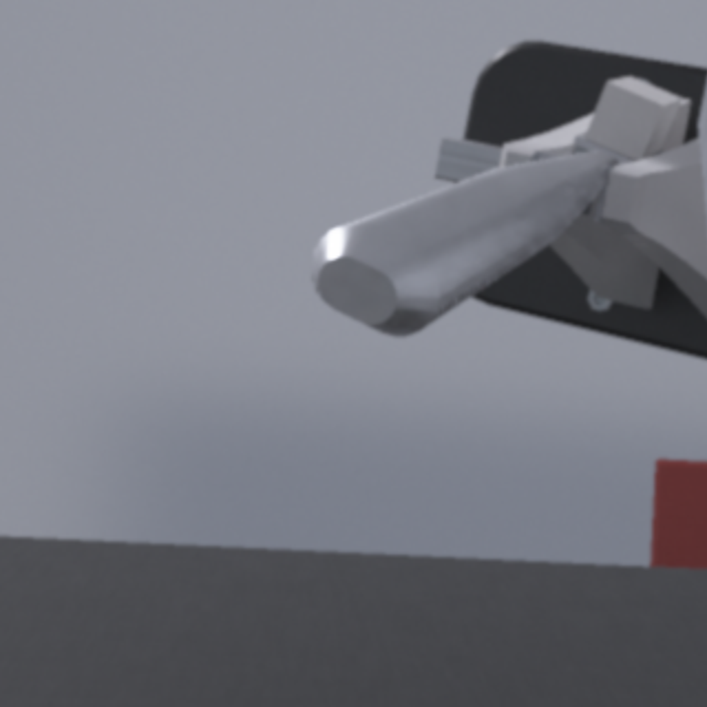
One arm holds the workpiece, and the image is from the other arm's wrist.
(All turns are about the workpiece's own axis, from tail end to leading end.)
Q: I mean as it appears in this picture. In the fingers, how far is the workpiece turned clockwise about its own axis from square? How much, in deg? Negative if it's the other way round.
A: 14

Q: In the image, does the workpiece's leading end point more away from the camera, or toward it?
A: Toward

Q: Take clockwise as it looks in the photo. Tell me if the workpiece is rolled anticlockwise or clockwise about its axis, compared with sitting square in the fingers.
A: Clockwise

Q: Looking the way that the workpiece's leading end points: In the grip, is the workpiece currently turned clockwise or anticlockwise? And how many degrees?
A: Anticlockwise, 14°
